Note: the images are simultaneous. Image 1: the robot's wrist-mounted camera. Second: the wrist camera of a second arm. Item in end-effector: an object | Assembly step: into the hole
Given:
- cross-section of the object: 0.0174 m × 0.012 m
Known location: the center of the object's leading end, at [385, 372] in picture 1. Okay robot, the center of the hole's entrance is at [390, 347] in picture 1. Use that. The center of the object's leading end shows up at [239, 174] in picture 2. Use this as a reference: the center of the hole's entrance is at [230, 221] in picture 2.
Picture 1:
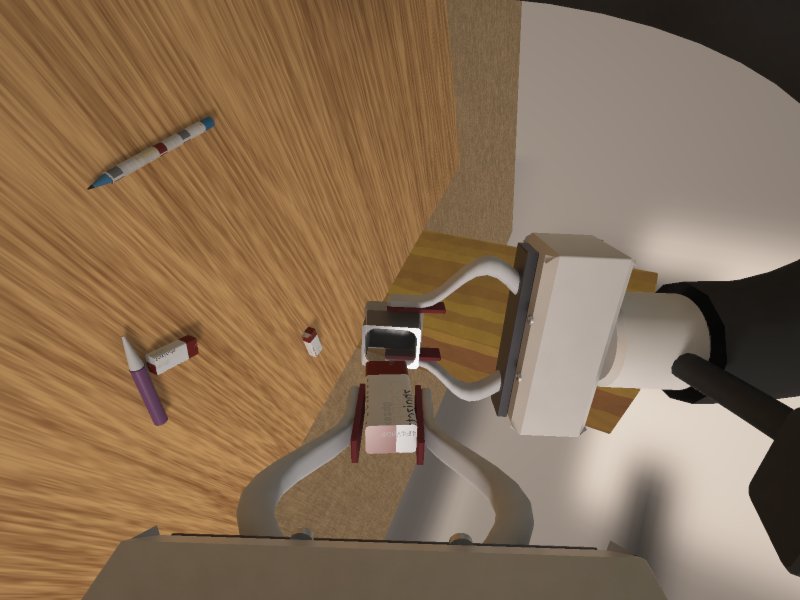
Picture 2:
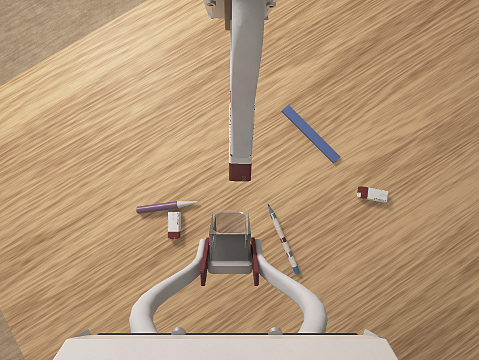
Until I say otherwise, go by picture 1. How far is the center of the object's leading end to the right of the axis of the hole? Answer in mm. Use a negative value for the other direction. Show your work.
Leading end at [385, 372], hole at [390, 347]
Gap along the axis ≈ 29.7 mm
Pushed straight in, it lands at [390, 338]
Its miss has a component of 1.4 px to the left
Scale that way ≈ 2.01 px/mm
Offset = 1.4 / 2.01 = 0.7 mm
Final answer: -0.7
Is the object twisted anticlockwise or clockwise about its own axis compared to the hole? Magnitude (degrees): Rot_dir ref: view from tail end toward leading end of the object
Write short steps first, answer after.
Across its leading end, its midline runs from [365, 373] to [406, 372]
Matched to the hole, that would run from [365, 372] to [406, 372]
So it's rolled about 2° anticlockwise
Final answer: 2° anticlockwise
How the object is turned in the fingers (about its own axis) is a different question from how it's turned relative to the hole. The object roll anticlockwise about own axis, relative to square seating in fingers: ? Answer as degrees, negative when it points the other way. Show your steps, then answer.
Across its leading end, its midline runs from [365, 373] to [406, 372]
Square in the fingers, that would run from [365, 373] to [406, 372]
So it's rolled about 0°
Final answer: 0
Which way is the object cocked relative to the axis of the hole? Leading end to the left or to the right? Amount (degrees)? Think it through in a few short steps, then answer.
Leading end at [385, 372]
30 mm back along its center line: [389, 419]
If it were straight, that would be at [379, 421]
The difference has a component of 9.8 px to the right
At about 2.8 px/mm, that's 9.8 / 2.8 = 3.5 mm
Its tail end leans asin(3.5 / 30) = 7° that way, so its leading end points to the left
Final answer: 7° left
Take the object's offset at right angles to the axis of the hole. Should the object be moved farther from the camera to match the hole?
Yes
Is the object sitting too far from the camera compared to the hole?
No
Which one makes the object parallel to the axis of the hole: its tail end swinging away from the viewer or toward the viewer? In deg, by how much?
2° away
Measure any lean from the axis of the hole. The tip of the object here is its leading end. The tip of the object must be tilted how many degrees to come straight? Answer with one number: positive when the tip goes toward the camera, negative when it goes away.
+2°
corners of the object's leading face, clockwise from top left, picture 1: [365, 361], [406, 360], [405, 384], [365, 385]
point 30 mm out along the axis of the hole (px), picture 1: [386, 383]
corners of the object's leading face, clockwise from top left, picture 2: [228, 168], [248, 168], [251, 181], [228, 181]
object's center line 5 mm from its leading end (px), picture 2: [239, 166]
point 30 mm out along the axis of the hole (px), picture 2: [230, 174]
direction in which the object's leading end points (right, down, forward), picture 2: [-0.02, 0.90, 0.44]
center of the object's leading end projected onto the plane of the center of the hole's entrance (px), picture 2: [239, 220]
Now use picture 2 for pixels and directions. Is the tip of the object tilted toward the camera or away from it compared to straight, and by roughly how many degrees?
Away from the camera, 7°
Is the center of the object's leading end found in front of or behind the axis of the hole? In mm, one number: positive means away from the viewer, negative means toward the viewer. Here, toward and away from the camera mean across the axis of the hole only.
+0.3
